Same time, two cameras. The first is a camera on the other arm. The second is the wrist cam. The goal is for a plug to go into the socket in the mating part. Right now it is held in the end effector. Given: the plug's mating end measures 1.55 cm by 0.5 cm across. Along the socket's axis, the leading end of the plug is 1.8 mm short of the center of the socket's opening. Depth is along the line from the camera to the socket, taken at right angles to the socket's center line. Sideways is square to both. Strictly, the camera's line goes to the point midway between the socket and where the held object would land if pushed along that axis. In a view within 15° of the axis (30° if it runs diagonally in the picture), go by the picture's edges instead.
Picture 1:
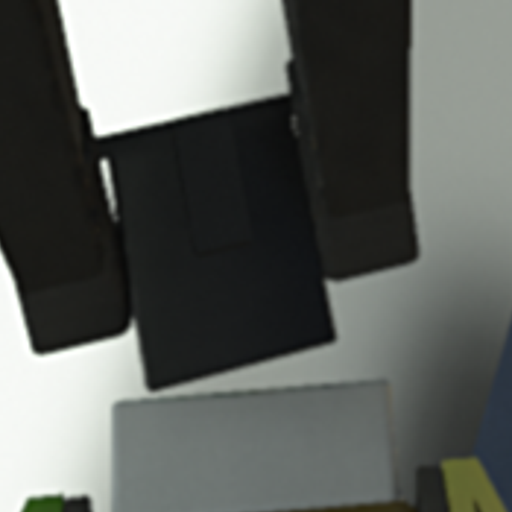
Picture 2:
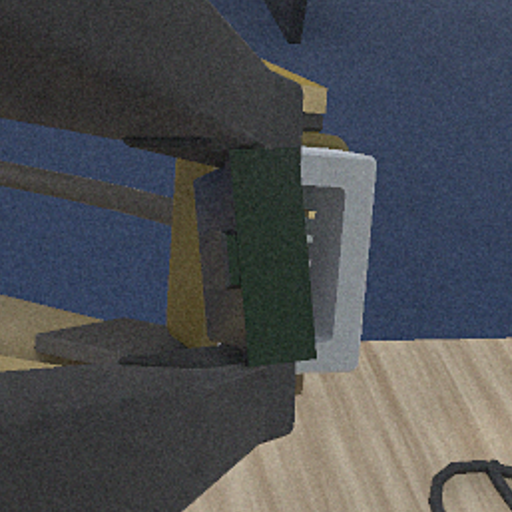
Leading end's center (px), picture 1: [241, 365]
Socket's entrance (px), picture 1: [252, 391]
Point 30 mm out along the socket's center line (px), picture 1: [239, 42]
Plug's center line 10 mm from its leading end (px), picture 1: [217, 236]
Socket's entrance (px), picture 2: [313, 265]
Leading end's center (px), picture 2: [226, 258]
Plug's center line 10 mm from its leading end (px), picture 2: [247, 257]
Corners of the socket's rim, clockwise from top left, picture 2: [294, 184], [346, 187], [332, 342], [281, 343]
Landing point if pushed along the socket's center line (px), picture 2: [220, 255]
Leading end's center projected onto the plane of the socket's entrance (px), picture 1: [242, 388]

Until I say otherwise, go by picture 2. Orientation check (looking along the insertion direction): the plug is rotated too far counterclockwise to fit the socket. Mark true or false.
True

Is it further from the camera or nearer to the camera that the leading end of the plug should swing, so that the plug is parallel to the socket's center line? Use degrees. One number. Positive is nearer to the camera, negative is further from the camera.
+12

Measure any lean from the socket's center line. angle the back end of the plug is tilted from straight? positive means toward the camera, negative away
+12°

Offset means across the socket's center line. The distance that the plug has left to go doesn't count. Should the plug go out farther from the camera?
Yes

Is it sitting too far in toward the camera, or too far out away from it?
Too far in toward the camera

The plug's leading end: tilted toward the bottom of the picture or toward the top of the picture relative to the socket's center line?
Down

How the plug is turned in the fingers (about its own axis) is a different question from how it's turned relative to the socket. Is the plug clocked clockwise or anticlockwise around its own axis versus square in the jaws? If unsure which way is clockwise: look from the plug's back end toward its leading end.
Anticlockwise

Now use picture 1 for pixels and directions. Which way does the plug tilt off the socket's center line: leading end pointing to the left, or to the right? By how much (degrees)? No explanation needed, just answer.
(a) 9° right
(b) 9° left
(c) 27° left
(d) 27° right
a

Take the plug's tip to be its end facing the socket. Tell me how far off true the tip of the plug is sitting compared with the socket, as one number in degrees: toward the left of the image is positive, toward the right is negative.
-9°

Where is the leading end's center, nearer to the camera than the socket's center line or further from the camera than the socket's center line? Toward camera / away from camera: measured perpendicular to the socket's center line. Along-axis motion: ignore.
Nearer
